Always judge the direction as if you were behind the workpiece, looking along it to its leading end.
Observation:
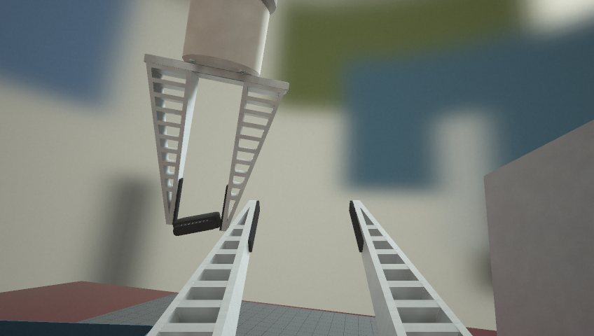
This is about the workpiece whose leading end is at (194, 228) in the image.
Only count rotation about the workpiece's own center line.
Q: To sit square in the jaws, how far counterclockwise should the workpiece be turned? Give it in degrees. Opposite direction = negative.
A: +18

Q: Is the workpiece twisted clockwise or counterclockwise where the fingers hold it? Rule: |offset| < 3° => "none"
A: Clockwise
